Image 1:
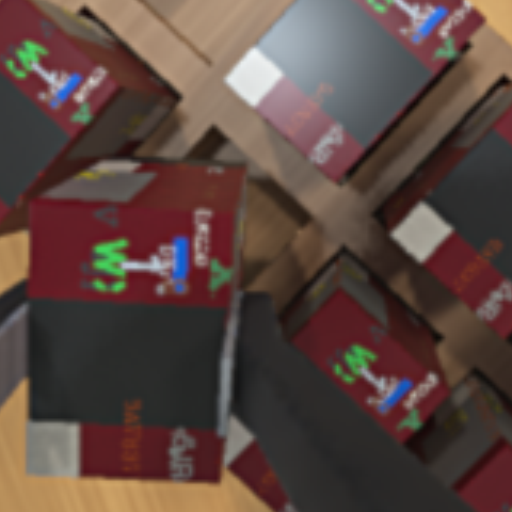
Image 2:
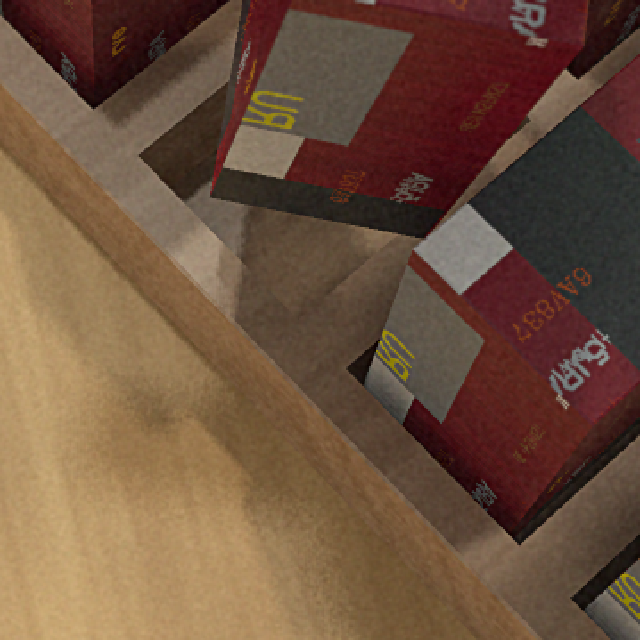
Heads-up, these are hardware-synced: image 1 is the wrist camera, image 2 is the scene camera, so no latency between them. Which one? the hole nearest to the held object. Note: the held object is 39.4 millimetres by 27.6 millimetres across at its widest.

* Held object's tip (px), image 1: [178, 250]
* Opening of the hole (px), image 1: [201, 238]
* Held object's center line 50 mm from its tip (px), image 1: [139, 324]
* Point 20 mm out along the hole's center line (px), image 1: [182, 249]
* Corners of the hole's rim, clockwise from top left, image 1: [213, 123], [314, 216], [189, 351], [91, 259]
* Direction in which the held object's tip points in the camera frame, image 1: [-0.02, -0.15, 0.99]
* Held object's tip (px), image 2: [340, 73]
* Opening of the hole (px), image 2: [334, 137]
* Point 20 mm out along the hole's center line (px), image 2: [350, 66]
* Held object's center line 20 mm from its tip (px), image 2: [374, 7]
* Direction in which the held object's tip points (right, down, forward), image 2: [-0.09, 0.20, 0.97]
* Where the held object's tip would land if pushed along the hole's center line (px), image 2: [325, 139]
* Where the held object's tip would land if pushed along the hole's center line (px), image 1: [196, 239]
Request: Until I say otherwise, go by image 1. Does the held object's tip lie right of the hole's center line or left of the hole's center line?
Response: Left
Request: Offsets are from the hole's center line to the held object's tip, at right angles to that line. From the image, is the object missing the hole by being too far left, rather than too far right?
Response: Yes
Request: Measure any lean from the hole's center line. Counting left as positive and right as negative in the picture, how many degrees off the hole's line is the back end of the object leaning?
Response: -6°
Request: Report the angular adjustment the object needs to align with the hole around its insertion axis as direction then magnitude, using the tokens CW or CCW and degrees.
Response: CW 39
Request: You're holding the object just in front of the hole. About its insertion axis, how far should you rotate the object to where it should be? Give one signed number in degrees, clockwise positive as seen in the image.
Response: +39°
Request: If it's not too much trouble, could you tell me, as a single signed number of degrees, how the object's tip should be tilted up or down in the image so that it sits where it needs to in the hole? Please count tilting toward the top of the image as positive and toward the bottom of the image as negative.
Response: -5°
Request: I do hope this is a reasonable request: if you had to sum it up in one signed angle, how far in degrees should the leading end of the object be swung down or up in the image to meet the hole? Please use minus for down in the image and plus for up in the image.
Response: -5°
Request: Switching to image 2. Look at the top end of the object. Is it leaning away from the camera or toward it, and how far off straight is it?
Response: Toward the camera, 4 degrees
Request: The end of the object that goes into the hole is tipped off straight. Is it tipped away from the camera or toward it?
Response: away
